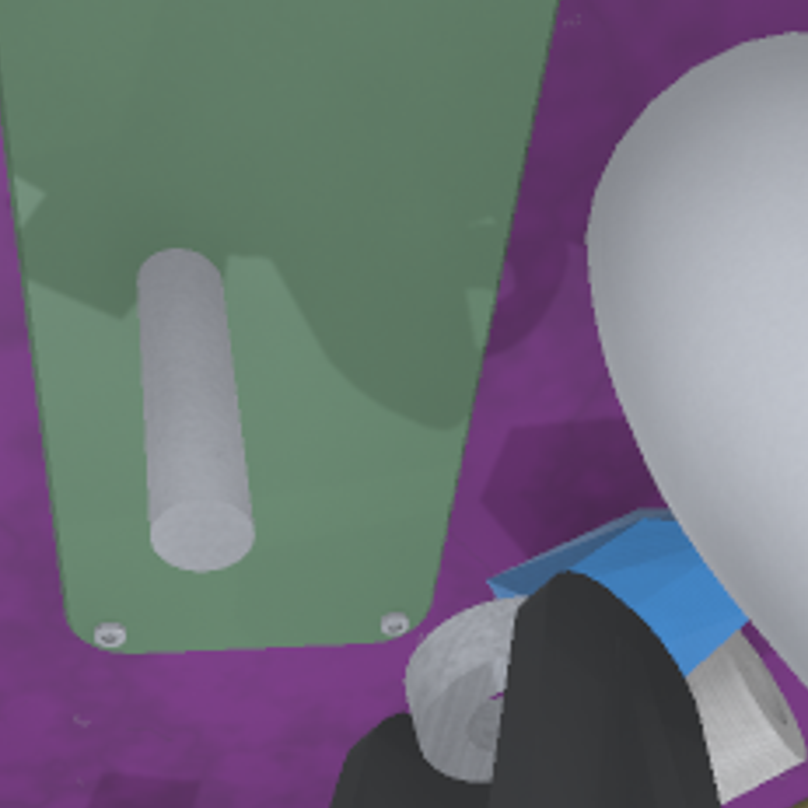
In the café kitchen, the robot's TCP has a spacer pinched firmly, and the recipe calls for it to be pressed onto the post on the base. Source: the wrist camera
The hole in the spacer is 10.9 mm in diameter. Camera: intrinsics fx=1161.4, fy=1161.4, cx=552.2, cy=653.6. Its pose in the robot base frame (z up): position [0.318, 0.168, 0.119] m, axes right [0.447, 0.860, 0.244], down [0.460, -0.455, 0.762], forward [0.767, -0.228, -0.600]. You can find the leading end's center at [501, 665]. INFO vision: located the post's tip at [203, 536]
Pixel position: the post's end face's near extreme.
[190, 500]

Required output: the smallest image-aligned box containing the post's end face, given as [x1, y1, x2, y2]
[150, 499, 254, 571]

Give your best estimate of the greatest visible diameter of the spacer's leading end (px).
197

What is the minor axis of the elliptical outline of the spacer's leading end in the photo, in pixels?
124

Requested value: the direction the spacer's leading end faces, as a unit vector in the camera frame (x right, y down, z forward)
[-0.27, -0.73, 0.63]

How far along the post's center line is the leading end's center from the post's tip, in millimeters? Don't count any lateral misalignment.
1.7 mm

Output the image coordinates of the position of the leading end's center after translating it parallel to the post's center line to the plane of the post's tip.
[498, 652]

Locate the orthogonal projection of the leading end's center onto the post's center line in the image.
[204, 550]

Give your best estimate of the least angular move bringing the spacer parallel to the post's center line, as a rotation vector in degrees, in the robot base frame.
[3, 1, 0]

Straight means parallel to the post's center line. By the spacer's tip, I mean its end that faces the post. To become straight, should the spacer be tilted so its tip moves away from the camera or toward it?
It should be tilted so its tip moves toward the camera.

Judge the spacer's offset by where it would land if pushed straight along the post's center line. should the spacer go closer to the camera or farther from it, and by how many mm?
closer to the camera, 24.1 mm

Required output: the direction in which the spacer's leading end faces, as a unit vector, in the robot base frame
[0.02, -0.04, -1.00]

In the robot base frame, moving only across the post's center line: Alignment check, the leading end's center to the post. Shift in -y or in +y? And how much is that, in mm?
11.3 mm -y
